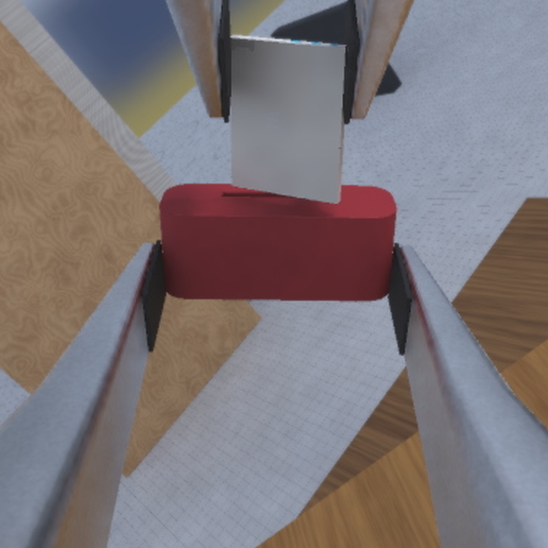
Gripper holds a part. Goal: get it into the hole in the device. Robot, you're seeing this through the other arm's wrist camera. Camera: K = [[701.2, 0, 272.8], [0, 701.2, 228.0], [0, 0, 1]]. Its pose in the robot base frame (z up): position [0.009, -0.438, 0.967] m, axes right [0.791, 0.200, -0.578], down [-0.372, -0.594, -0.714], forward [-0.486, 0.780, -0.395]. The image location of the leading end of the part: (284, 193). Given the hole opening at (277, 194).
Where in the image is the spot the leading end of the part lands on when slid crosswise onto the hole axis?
(277, 183)

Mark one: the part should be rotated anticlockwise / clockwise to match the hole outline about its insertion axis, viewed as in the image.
anticlockwise

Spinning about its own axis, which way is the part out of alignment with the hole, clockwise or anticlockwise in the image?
It's out clockwise.

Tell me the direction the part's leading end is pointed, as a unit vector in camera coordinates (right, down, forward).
[-0.01, 0.90, 0.44]

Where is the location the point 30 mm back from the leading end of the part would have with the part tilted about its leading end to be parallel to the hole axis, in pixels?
(287, 51)

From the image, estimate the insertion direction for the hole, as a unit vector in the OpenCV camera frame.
[-0.01, 0.90, 0.44]

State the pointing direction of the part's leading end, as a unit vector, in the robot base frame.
[-0.55, -0.19, -0.81]

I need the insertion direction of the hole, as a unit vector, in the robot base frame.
[-0.55, -0.19, -0.81]

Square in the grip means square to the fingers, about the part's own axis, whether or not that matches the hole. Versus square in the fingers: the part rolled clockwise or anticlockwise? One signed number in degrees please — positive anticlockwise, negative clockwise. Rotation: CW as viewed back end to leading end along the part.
-22

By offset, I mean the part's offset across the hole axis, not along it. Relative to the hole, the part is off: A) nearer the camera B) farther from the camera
A

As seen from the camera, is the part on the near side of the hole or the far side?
near

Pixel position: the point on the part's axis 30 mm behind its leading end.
(287, 51)

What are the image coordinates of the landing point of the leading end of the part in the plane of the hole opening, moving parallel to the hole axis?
(284, 205)

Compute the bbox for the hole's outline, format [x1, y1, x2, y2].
[222, 191, 333, 197]

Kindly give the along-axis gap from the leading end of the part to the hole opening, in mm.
2.7 mm
